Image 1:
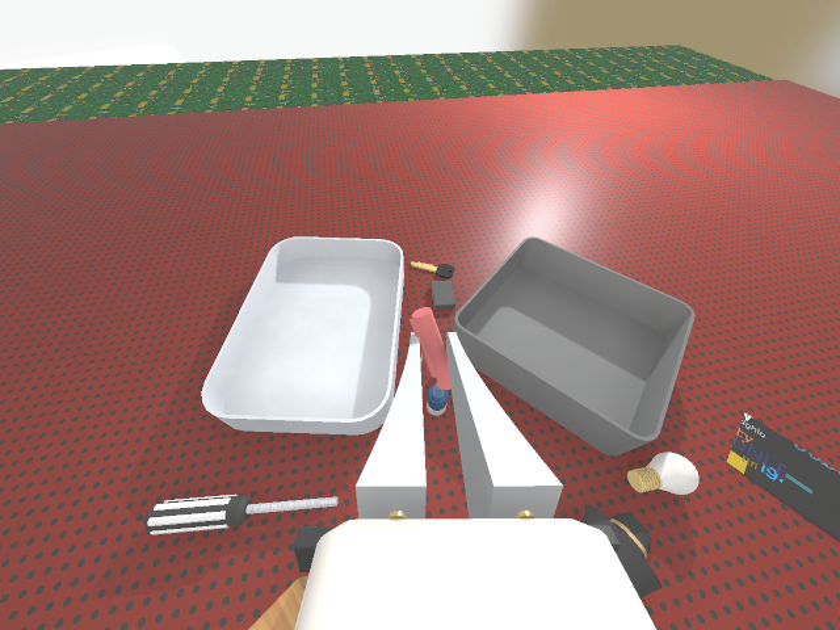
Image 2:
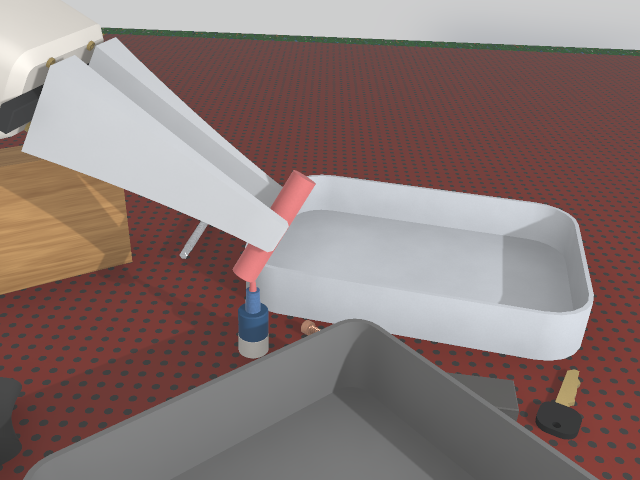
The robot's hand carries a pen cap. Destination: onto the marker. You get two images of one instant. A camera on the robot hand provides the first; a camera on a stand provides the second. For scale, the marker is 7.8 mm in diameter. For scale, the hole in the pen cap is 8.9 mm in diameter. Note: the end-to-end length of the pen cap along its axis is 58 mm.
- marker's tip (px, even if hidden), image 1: (440, 382)
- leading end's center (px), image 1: (448, 384)
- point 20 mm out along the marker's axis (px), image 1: (442, 368)
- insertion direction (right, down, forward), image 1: [-0.02, 0.61, 0.80]
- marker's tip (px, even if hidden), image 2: (252, 276)
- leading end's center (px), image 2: (243, 275)
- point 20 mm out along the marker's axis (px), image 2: (252, 242)
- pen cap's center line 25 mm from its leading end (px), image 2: (269, 233)
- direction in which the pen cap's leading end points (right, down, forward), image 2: [-0.53, 0.83, 0.19]
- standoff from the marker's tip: 3.4 mm
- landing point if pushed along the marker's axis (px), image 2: (243, 281)
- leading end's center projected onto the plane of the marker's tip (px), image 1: (447, 386)

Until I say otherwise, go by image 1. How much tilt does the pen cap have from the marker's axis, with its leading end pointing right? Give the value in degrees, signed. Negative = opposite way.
25

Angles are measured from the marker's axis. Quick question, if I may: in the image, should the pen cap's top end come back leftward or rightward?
It should come back 25° rightward.

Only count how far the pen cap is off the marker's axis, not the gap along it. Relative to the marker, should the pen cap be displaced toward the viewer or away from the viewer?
Away from the viewer

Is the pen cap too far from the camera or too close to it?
Too close to the camera, by 1.8 mm.

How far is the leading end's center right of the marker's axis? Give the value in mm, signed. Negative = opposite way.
5.9

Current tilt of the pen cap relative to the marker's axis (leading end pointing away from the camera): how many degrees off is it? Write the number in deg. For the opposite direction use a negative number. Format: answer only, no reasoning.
-23

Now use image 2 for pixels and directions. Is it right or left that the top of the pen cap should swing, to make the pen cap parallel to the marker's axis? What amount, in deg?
31 deg left

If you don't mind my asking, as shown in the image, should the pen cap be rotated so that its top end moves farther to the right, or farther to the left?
Its top end should move 31° farther to the left.
